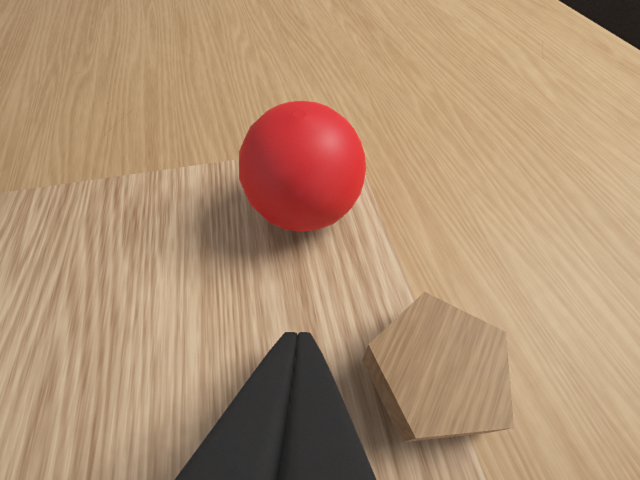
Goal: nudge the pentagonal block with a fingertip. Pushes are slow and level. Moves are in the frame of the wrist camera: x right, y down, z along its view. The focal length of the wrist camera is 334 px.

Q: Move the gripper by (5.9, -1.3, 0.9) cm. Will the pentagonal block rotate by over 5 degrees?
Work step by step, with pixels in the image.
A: The push goes from (297, 341) to (425, 308).
In the image, it goes mostly right.
The center of mass is at (435, 368).
The push's line passes above the center of mass.
Pushing right, above the center of mass, turns it clockwise.
Answer: Yes.
